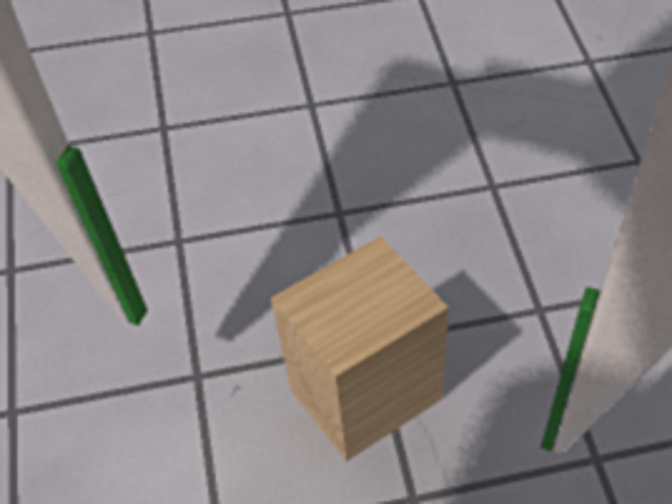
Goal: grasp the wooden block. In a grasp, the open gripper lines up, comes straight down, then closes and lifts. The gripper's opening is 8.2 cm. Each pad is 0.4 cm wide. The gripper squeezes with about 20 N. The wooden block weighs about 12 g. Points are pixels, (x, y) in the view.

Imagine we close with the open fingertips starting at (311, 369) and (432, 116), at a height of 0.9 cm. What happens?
A finger hits the wooden block on the way in.
